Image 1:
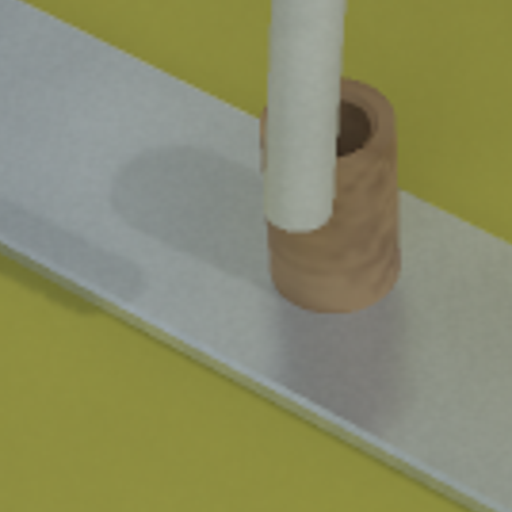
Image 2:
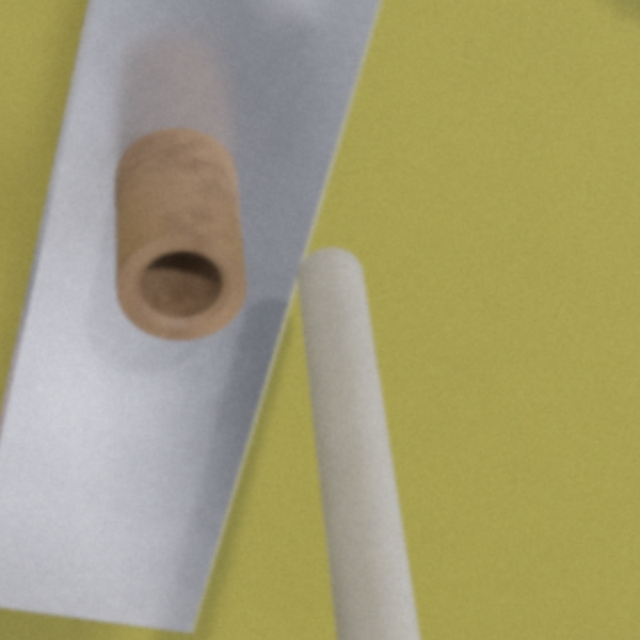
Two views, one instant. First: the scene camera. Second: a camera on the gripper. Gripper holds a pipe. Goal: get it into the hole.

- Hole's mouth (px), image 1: [327, 123]
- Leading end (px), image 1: [297, 206]
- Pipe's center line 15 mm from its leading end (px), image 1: [303, 88]
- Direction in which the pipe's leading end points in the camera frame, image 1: [-0.07, 0.70, 0.71]
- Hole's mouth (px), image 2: [181, 289]
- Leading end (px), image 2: [329, 275]
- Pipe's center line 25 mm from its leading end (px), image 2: [349, 423]
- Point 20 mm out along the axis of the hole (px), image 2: [188, 417]
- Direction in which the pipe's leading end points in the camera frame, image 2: [0.00, -0.52, 0.85]
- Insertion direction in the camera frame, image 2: [-0.01, -0.59, 0.81]
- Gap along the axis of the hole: 4 mm
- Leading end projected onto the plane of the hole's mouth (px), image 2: [326, 255]
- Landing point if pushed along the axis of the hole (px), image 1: [299, 233]

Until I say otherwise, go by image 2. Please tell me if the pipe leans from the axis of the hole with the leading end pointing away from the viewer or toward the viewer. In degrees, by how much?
5° away

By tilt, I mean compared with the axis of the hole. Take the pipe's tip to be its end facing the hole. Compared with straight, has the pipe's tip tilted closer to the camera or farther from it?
Farther from the camera.

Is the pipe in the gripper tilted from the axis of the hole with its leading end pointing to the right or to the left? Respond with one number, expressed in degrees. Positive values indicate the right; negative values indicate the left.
0

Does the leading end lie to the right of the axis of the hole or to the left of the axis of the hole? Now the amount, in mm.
15 mm right

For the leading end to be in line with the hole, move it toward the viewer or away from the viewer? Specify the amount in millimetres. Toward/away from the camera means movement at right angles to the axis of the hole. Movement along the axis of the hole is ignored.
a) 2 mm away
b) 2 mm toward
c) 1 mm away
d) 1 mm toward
a
